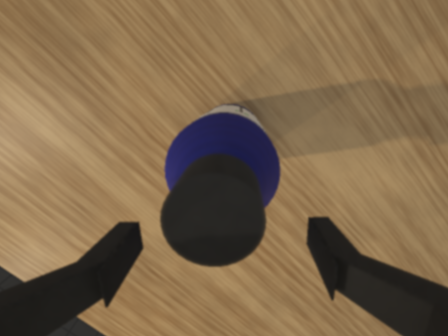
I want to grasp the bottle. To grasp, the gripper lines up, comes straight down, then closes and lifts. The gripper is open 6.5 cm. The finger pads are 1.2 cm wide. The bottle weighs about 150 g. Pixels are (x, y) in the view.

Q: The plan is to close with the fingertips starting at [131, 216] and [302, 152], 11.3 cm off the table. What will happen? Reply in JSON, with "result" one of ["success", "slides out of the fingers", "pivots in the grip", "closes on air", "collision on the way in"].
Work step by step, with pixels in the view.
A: Way in: clear.
The fingers overlap it by 2.3 cm from their tips.
Width at the pads: 2.8 cm
Once gripped, the pads press on it head-on.
Weight: about 150 g
Center of mass: [226, 153], 0.2 cm horizontally from the middle of where it's gripped
The pads can hold that.
Answer: {"result": "success"}
